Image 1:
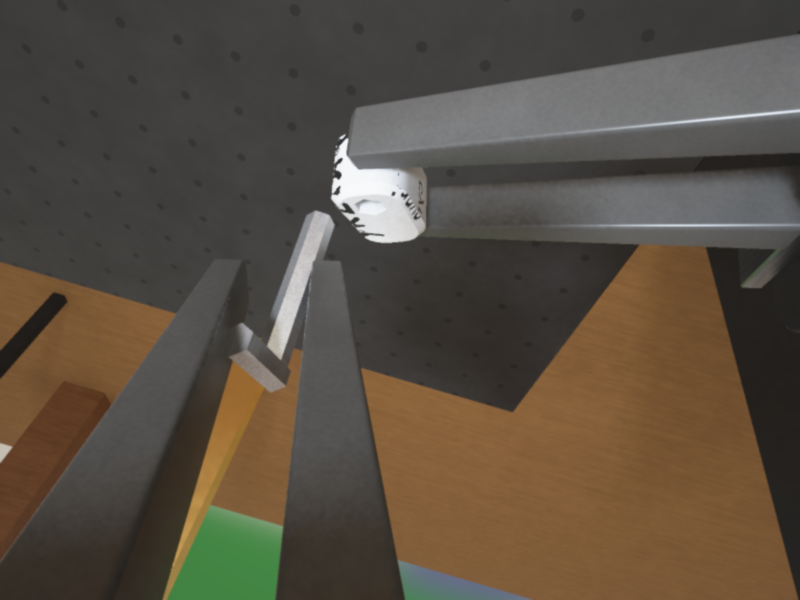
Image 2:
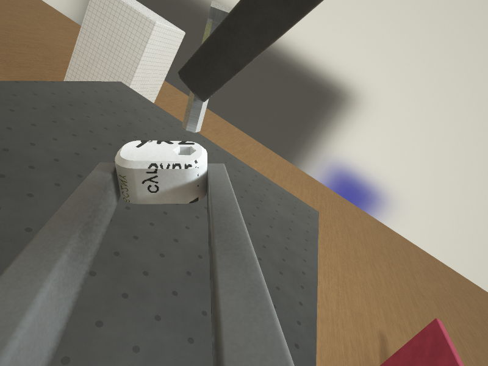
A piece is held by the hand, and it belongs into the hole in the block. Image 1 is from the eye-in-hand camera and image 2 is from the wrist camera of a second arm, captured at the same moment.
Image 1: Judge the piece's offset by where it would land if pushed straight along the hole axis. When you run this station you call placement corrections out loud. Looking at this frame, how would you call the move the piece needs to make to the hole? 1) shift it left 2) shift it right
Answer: 2
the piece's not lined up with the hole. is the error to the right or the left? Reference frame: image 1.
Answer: to the left
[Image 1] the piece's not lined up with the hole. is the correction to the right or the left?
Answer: to the right
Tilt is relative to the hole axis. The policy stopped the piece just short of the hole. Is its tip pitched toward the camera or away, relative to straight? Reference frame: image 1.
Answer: Its tip is pitched away from the camera.
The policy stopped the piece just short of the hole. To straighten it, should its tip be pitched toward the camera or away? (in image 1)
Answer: Its tip should be pitched toward the camera.
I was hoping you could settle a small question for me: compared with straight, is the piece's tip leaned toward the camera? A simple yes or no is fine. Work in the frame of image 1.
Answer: No
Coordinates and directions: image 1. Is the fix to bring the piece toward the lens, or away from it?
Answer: Toward the lens, 3 mm.
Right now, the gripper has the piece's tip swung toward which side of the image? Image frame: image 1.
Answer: Right
